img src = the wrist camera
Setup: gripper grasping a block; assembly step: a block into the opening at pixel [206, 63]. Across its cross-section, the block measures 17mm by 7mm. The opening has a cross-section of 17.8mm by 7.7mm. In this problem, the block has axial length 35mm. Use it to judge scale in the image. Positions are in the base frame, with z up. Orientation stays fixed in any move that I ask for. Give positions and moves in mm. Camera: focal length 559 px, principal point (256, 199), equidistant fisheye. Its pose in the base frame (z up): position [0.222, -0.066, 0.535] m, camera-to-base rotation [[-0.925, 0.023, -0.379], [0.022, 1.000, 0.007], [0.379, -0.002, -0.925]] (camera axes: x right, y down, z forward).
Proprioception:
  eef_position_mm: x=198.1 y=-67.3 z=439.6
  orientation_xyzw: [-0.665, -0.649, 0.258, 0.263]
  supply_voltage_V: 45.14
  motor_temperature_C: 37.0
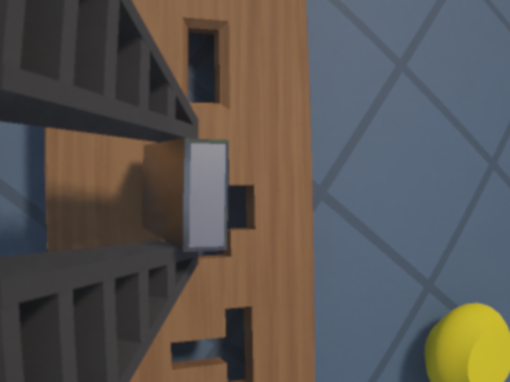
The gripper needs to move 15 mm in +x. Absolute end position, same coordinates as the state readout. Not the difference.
x=213.1 y=-67.3 z=439.6
